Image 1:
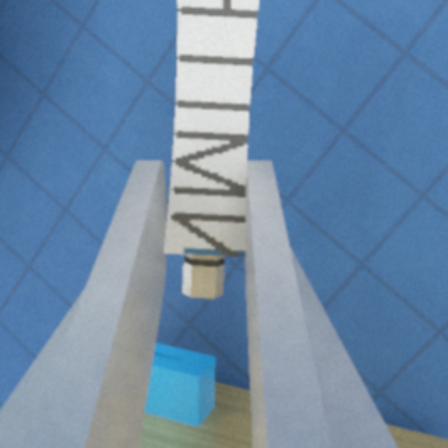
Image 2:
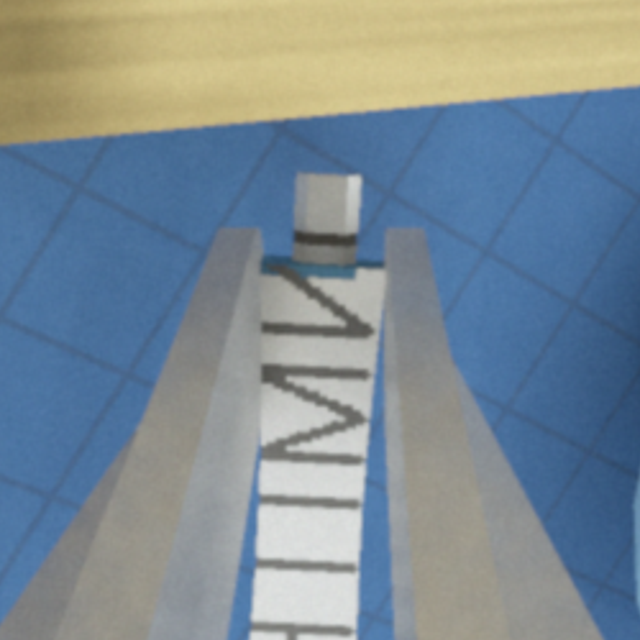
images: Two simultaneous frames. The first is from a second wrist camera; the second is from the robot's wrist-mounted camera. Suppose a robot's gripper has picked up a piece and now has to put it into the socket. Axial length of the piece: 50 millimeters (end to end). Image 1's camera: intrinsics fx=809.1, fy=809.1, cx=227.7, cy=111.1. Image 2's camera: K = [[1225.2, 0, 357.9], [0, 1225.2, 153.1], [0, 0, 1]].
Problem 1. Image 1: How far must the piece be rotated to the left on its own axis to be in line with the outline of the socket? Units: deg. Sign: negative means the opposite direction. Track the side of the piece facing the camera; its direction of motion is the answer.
23
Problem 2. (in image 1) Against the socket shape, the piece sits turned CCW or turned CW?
CCW
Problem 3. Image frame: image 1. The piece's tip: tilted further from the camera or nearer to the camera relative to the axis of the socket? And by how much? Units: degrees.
Further, 9°
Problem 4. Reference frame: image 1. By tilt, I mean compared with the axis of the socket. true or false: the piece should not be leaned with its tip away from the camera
true
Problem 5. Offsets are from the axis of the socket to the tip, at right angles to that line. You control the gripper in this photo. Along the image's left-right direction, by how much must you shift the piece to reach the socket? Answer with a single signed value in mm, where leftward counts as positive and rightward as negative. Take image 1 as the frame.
+3.9 mm
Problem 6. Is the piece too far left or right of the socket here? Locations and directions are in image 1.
right
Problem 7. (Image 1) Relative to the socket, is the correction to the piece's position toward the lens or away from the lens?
Away from the lens
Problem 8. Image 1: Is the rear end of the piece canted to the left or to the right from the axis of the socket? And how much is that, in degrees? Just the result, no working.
Right, 2°
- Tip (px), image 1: [202, 296]
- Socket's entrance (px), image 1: [171, 358]
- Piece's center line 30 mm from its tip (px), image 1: [214, 70]
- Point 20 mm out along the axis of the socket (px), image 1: [171, 213]
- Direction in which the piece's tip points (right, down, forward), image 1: [-0.06, 0.93, 0.37]
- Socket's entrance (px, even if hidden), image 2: [382, 44]
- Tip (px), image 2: [328, 174]
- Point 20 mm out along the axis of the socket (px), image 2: [377, 282]
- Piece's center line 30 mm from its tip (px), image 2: [308, 538]
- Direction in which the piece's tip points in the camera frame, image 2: [0.06, -0.99, -0.13]
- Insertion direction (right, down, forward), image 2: [0.02, -0.96, -0.29]
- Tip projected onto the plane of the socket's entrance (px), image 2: [329, 49]
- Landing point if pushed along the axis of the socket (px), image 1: [201, 368]
